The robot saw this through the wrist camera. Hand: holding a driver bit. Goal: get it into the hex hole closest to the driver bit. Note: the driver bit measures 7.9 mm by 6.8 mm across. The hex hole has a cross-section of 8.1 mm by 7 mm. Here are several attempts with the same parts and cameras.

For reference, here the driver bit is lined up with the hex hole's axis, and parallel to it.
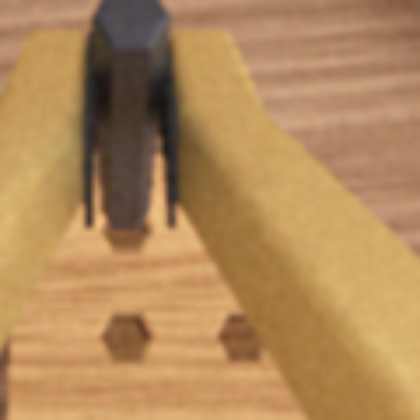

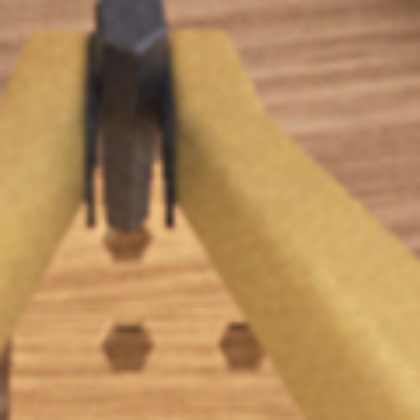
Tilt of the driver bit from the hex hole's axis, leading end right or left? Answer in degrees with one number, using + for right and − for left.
-5.5
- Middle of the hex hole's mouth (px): (124, 237)
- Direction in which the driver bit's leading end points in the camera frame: [0.00, 0.41, 0.91]

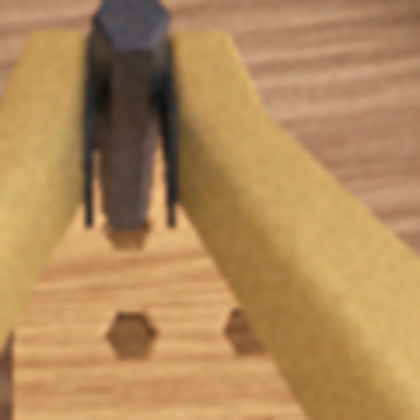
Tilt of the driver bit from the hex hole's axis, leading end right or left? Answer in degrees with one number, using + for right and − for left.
0.1
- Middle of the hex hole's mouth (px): (125, 225)
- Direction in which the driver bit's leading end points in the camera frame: [0.00, 0.41, 0.91]

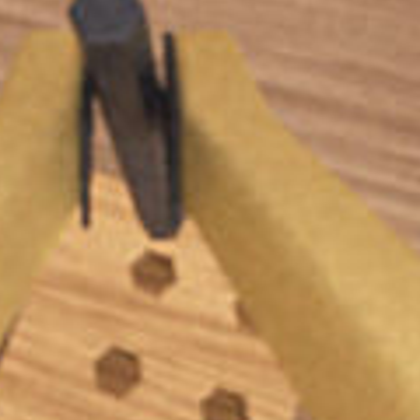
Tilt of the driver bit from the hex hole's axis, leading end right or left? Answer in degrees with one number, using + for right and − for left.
5.8
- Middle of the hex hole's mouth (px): (151, 270)
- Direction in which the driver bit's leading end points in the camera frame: [0.10, 0.43, 0.90]

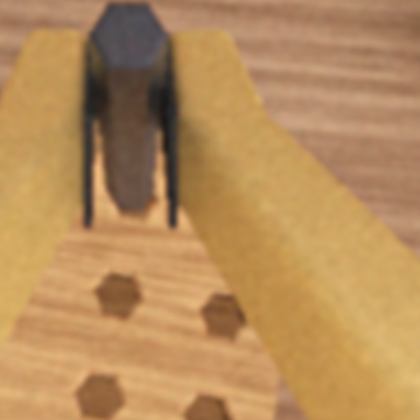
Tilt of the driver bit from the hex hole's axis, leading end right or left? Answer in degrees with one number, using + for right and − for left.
0.0
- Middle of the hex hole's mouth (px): (134, 195)
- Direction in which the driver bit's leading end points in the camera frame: [0.01, 0.35, 0.94]

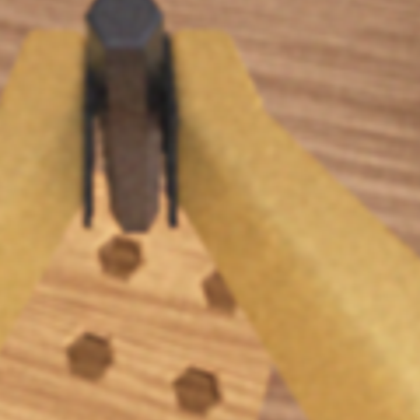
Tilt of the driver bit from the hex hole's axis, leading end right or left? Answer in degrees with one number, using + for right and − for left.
1.3
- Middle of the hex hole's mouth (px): (119, 255)
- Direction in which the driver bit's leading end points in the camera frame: [0.03, 0.41, 0.91]

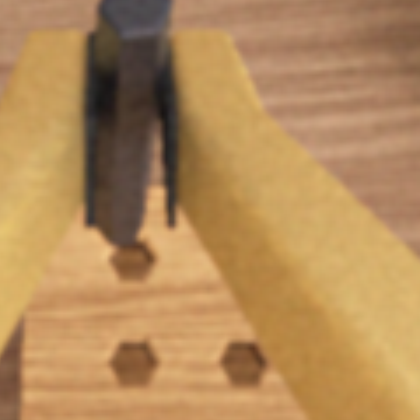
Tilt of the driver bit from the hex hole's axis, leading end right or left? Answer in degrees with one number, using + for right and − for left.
-0.9
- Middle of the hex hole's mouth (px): (131, 258)
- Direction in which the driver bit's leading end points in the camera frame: [-0.02, 0.45, 0.89]

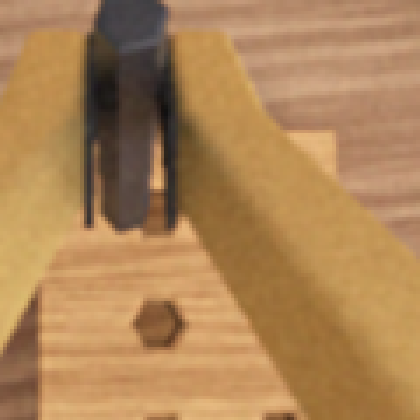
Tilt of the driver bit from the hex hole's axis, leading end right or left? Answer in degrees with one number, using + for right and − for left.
4.4
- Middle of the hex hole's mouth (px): (155, 210)
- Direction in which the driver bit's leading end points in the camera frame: [0.00, 0.41, 0.91]
